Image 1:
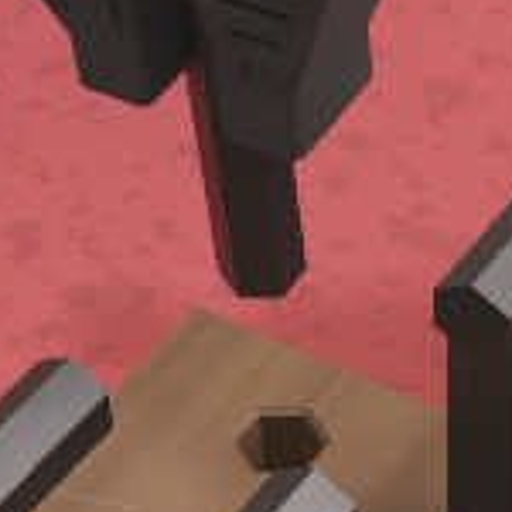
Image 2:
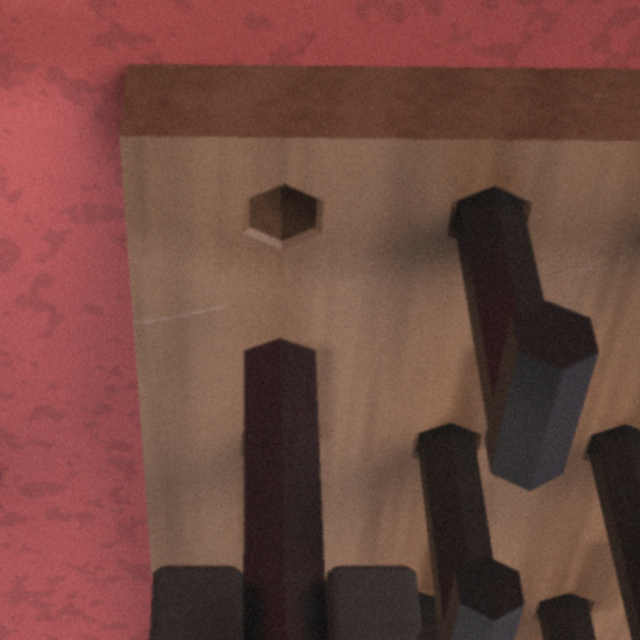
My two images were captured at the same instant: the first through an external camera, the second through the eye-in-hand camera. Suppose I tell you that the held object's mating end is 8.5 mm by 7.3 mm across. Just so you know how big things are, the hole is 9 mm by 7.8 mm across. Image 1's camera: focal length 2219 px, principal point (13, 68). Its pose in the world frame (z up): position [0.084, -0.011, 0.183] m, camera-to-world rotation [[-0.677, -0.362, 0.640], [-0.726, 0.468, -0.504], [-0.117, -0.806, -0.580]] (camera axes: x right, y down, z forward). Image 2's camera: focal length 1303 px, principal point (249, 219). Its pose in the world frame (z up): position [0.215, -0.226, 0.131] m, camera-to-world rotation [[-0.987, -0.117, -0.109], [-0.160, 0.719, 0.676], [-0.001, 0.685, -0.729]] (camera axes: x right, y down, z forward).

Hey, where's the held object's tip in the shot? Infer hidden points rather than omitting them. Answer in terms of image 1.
(262, 273)
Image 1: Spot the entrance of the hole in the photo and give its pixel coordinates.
(279, 438)
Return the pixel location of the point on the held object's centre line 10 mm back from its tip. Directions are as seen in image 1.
(251, 198)
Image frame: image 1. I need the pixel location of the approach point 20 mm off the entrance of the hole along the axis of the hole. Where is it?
(269, 289)
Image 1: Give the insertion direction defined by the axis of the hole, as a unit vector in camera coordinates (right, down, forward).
[0.12, 0.81, 0.58]
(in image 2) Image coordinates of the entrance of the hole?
(283, 217)
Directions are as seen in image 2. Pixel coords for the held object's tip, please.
(279, 358)
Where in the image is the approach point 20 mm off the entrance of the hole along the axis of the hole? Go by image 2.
(286, 348)
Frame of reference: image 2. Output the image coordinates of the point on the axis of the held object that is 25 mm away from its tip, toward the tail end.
(283, 584)
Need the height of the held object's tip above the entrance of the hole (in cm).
2.2 cm
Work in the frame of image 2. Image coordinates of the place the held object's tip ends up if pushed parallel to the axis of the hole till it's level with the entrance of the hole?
(276, 216)
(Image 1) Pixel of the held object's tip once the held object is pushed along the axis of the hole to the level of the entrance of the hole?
(274, 435)
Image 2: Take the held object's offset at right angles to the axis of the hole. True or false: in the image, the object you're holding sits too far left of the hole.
True
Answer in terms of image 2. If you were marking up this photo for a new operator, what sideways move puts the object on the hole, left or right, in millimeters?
Right, 1 mm
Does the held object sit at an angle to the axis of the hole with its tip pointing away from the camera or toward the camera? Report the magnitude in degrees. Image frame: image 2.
Toward, 5 degrees
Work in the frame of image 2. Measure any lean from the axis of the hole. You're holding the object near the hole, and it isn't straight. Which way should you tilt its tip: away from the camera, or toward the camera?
away
